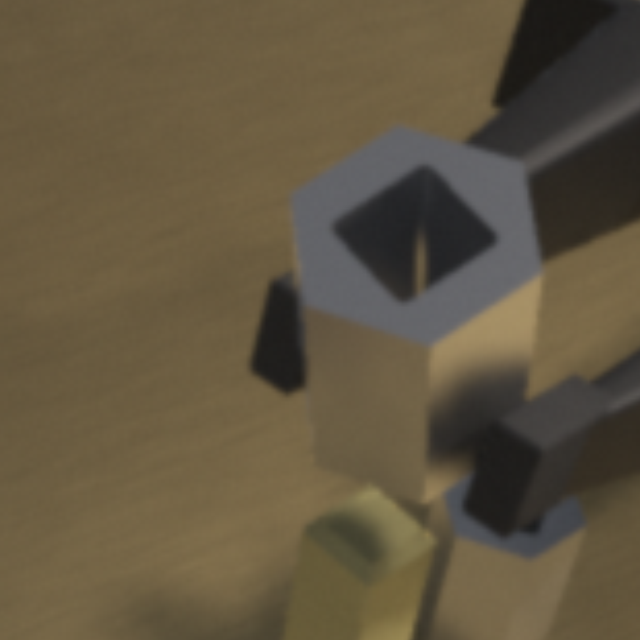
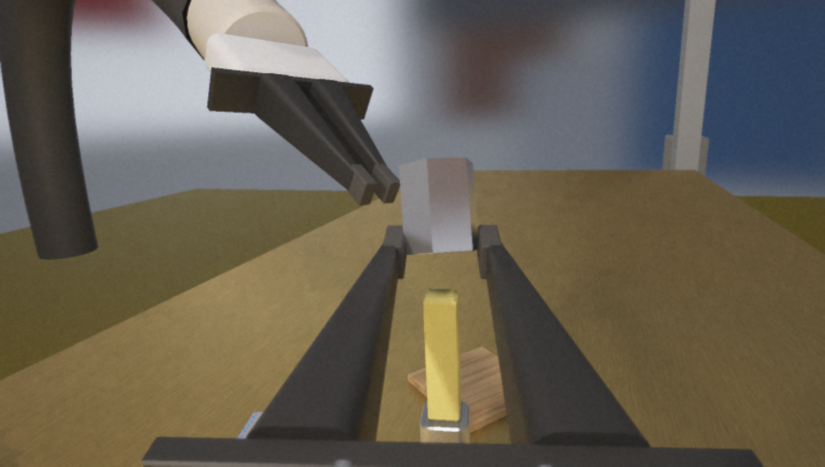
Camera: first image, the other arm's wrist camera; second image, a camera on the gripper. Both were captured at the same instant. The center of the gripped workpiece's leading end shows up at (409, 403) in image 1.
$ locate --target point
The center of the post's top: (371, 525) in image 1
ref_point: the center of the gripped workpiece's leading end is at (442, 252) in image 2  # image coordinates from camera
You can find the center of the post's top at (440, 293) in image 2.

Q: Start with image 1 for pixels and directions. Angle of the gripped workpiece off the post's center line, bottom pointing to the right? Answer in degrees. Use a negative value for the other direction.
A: 6
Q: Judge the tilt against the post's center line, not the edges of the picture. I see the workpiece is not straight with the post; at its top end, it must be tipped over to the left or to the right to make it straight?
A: It must be tipped to the right.
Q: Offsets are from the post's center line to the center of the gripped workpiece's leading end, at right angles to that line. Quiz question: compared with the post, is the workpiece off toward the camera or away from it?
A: Away from it
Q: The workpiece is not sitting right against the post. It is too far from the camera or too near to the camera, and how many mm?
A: Too far from the camera, by 4.2 mm.
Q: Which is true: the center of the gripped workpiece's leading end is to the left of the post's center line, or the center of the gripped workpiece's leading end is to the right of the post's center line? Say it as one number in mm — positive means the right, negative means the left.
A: 1.2
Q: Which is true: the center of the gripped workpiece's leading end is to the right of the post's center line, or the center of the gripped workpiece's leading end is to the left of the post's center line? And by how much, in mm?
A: right, 1.2 mm
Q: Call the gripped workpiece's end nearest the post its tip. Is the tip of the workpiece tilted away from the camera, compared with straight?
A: Yes
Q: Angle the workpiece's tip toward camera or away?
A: toward
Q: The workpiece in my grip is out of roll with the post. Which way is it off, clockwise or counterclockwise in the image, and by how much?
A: Clockwise, by 7°.
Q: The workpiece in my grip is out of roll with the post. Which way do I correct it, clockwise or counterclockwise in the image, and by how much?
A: Counterclockwise, by 7°.
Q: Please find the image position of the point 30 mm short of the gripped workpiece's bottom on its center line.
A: (413, 248)
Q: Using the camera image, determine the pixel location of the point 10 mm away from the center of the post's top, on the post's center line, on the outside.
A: (384, 470)
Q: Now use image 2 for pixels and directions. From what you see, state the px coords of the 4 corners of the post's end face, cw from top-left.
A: (428, 288), (455, 288), (453, 298), (425, 298)
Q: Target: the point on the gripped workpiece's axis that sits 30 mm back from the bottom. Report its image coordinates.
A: (437, 171)
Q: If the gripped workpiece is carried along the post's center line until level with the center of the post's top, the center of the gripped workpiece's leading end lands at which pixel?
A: (444, 297)
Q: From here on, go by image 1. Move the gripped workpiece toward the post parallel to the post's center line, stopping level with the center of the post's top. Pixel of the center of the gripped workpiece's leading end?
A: (385, 504)
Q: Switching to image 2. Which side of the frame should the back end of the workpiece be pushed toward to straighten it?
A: Right
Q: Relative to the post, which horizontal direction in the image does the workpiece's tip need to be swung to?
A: Left
